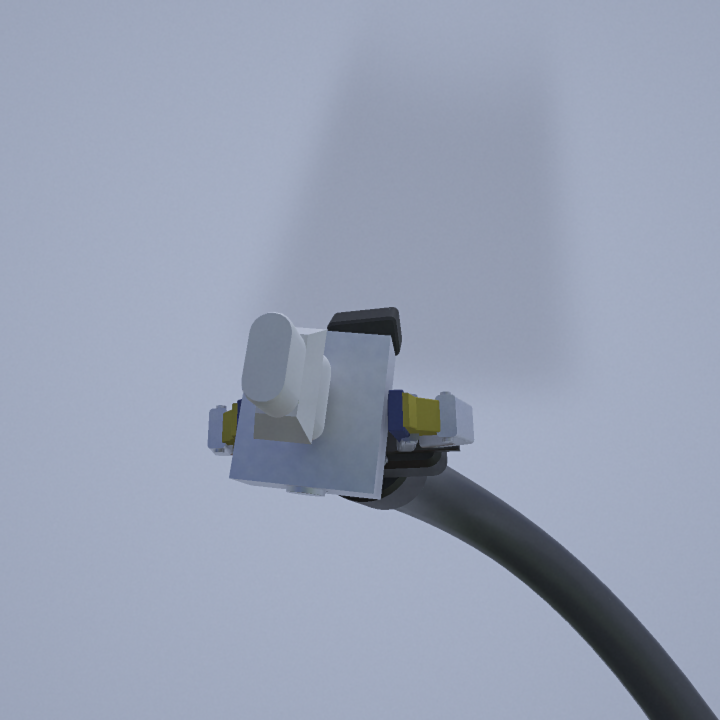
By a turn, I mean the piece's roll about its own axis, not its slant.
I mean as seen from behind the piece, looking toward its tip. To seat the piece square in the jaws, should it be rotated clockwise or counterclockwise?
clockwise
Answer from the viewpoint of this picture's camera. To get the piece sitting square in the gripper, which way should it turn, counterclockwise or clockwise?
counterclockwise
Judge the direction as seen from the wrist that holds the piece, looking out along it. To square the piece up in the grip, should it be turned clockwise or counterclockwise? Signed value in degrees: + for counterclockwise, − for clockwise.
-8
